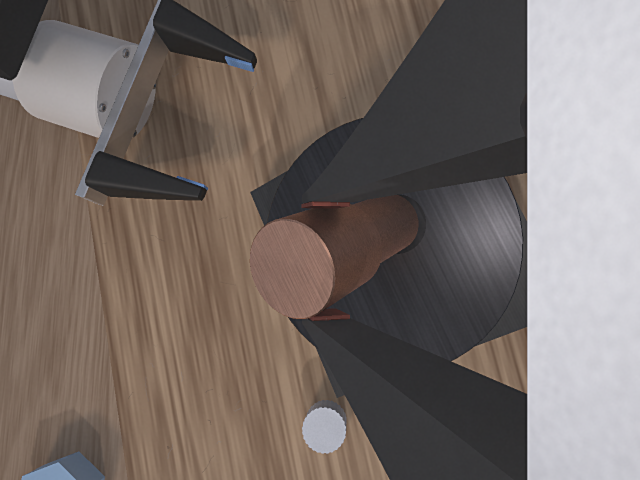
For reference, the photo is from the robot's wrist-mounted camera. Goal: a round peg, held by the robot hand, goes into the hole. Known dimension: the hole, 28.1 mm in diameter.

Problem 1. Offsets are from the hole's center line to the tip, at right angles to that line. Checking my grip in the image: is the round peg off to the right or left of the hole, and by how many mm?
Left, 1 mm
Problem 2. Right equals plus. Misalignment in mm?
-1 mm
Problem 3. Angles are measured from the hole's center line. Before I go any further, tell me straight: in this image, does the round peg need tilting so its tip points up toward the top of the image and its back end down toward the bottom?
No
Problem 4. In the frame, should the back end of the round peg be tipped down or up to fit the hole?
up
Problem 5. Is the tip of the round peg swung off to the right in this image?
Yes.
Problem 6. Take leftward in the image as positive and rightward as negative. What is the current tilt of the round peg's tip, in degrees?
-12°
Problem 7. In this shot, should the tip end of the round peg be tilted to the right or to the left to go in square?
It should be tilted to the left.
